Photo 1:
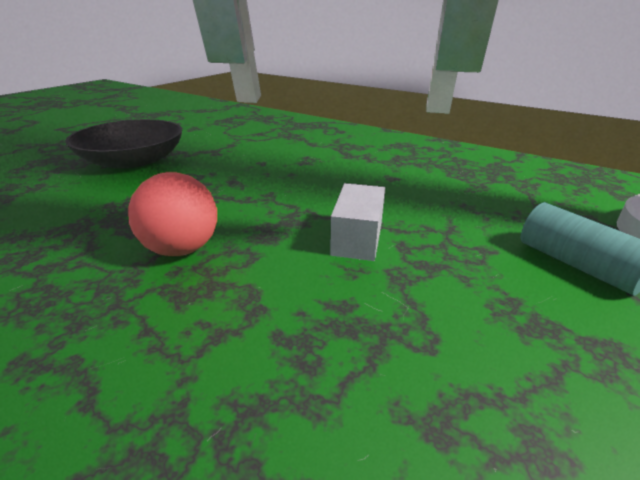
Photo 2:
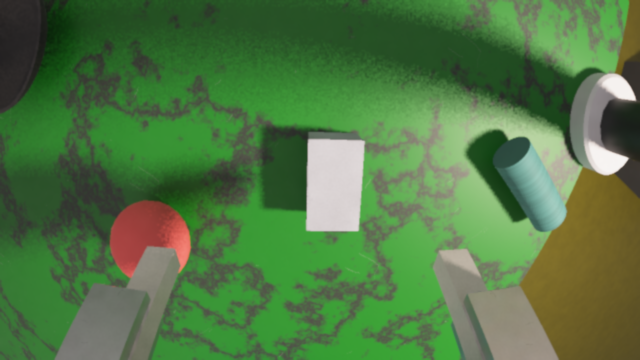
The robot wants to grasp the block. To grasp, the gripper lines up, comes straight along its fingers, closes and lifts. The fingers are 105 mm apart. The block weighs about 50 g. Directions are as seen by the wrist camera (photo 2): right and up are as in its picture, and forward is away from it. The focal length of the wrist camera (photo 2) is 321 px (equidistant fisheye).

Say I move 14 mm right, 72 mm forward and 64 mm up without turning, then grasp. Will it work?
Yes.

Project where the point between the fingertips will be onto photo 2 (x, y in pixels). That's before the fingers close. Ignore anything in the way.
[335, 126]

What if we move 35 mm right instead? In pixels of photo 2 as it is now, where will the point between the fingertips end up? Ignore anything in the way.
[396, 260]

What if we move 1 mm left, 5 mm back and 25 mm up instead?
[302, 198]

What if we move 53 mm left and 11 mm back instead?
[168, 263]

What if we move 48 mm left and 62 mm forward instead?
[230, 233]
